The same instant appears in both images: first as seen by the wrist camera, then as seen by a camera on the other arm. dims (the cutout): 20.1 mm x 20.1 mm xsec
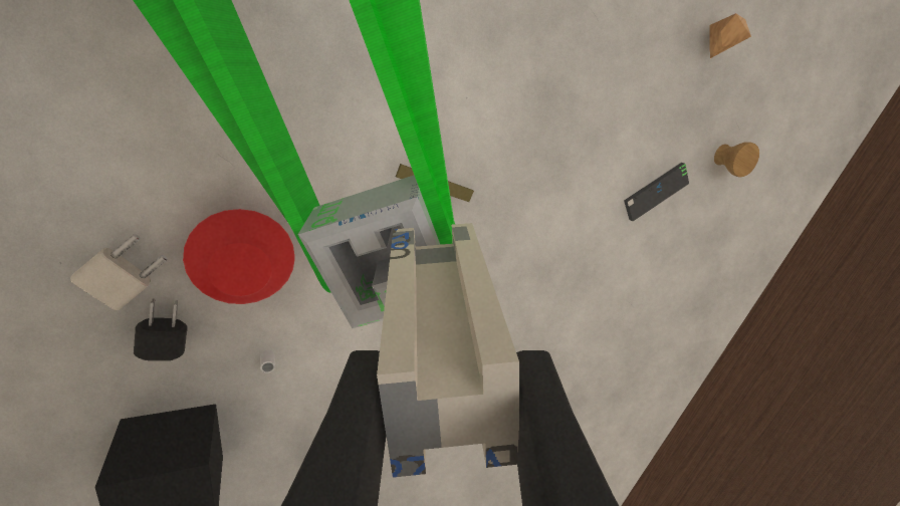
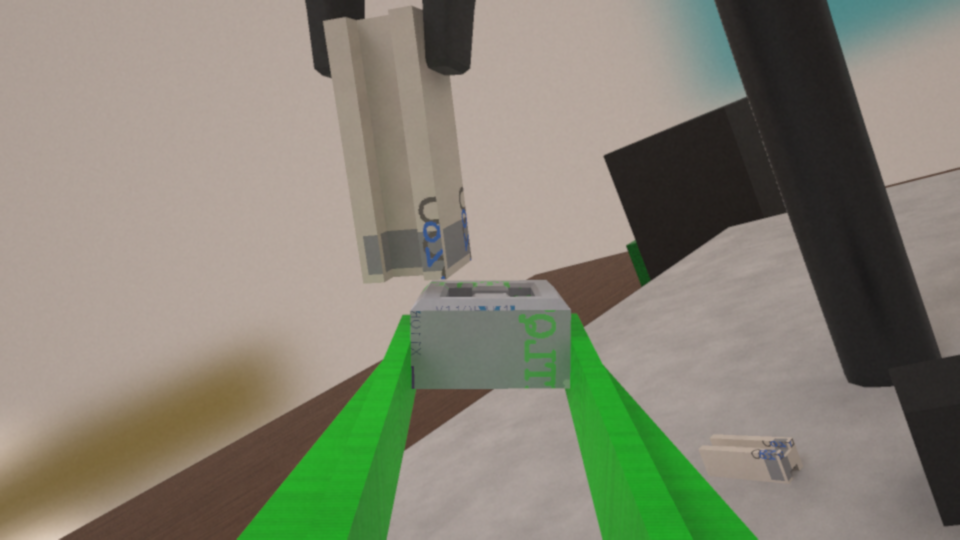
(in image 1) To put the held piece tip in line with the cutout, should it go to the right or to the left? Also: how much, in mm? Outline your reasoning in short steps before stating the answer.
Tip at (435,261), cutout at (378,269)
Gap along the axis ≈ 4.2 mm
Pushed straight in, it lands at (436,253)
Its miss has a component of 54.4 px to the right
Scale that way ≈ 3.79 px/mm
Offset = 54.4 / 3.79 = 14.4 mm
Final answer: Left, 14.4 mm

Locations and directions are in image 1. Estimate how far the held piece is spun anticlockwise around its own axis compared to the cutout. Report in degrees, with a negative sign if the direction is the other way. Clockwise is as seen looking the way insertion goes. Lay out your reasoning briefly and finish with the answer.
Across its tip, its midline runs from (397,265) to (473,258)
Matched to the cutout, that would run from (399,274) to (471,249)
So it's rolled about 16° clockwise
Final answer: -16

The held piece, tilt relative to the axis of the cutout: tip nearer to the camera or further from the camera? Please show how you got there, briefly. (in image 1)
If it were straight, the held piece would be seen about 32° from end-on
It's seen about 25° from end-on
Its tail end leans 32 - 25 = 7° nearer to the camera, so its tip points further from the camera
Final answer: Further

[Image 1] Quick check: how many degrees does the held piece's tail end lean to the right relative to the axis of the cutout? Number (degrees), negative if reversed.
+3

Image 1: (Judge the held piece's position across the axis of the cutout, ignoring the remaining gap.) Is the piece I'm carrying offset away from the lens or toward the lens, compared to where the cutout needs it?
It's offset toward the lens.

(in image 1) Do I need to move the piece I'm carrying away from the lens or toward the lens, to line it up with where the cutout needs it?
I need to move it away from the lens.

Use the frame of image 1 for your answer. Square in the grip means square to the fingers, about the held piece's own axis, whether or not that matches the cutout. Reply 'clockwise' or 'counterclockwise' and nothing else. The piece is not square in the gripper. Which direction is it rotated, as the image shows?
counterclockwise

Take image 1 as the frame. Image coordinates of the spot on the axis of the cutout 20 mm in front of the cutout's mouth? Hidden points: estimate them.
(366,316)

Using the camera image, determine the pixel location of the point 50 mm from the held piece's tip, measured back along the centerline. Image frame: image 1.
(449,397)

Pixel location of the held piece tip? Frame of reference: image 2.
(419,271)

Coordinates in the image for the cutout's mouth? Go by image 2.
(490,289)

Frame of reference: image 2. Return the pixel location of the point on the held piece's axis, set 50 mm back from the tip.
(389,45)

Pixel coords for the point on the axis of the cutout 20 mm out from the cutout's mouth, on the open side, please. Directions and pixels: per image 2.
(490,202)

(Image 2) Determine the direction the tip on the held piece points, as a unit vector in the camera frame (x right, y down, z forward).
[0.11, 0.97, 0.20]

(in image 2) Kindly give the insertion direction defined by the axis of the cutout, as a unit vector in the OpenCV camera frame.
[0.01, 0.99, 0.12]

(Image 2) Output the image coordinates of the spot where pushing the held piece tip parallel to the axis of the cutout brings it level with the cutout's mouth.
(420,289)
